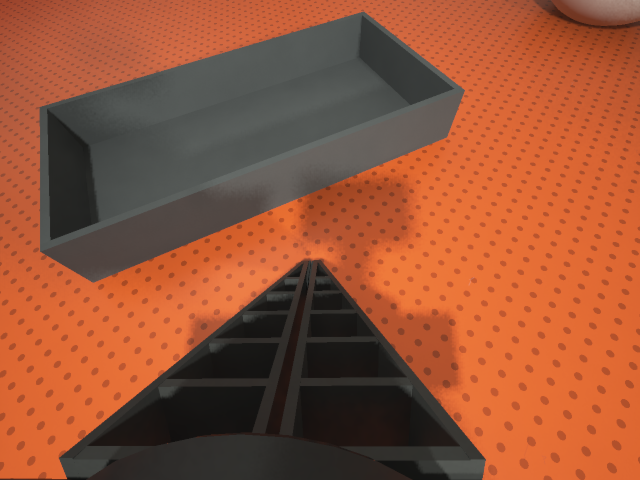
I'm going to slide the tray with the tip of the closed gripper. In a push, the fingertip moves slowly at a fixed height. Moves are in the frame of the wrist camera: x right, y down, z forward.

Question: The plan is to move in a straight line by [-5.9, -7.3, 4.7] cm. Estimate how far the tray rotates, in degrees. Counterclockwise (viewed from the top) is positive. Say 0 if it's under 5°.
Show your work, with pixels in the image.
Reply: The push goes from [311, 268] to [220, 145].
In the image, it goes mostly up.
The center of mass is at [255, 131]. Projected to the push's height, it's at [256, 136].
The push's line passes left of the center of mass.
Pushing up, left of the center of mass, turns it clockwise.
Answer: -24

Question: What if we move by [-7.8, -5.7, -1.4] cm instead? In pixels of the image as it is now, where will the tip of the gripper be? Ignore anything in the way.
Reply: [129, 138]

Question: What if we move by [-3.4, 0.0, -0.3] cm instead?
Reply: [238, 268]

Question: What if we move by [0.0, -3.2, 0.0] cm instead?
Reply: [311, 200]
